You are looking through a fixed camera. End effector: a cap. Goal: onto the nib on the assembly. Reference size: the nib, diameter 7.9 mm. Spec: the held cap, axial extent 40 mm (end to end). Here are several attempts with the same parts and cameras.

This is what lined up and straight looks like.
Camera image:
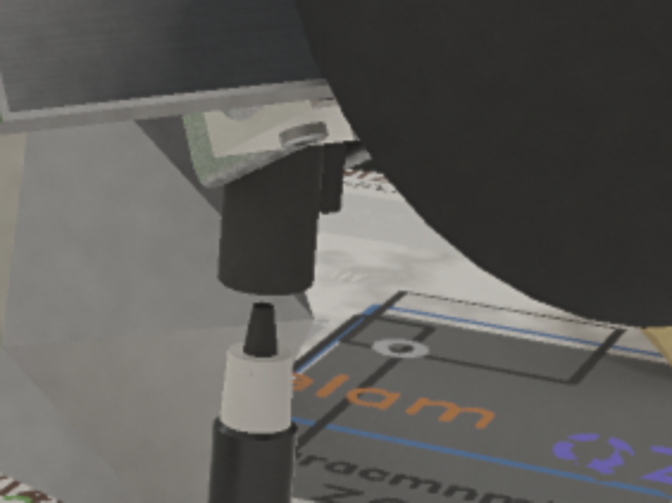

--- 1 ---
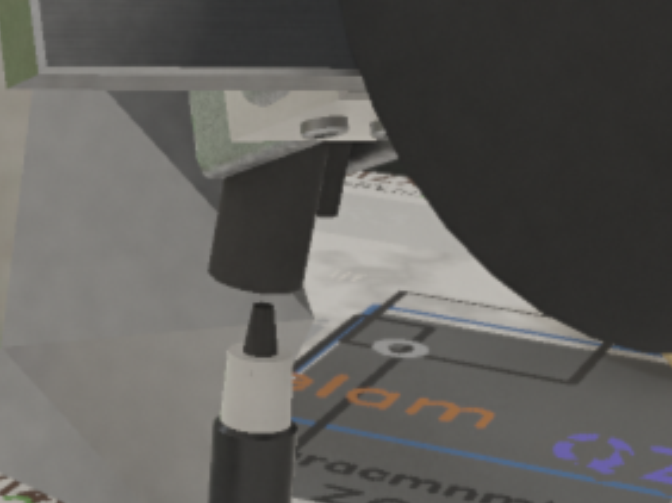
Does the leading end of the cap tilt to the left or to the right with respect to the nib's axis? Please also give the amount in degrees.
Left, 6 degrees

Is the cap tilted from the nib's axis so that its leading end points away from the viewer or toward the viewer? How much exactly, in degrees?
Toward, 1 degree

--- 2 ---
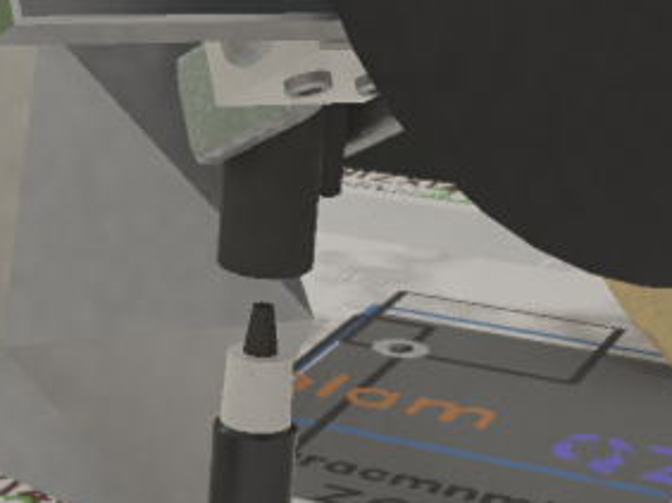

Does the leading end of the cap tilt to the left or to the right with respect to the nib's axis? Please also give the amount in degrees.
0 degrees

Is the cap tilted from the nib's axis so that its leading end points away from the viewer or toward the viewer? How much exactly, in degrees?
0 degrees

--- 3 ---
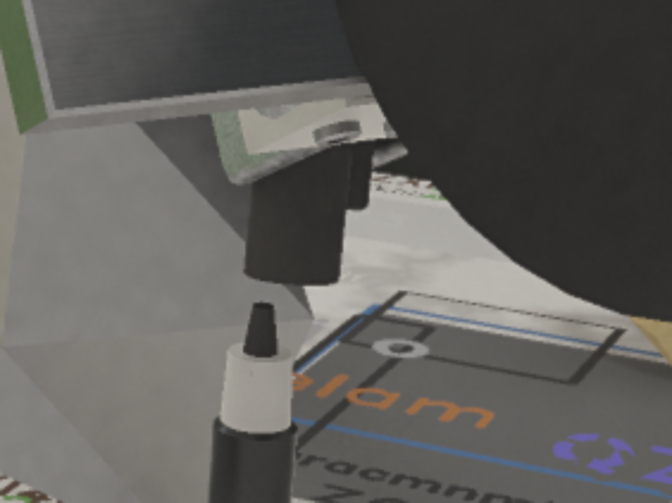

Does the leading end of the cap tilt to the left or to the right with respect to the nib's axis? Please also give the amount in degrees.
Left, 1 degree

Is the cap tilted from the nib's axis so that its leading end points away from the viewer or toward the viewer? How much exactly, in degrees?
Toward, 9 degrees
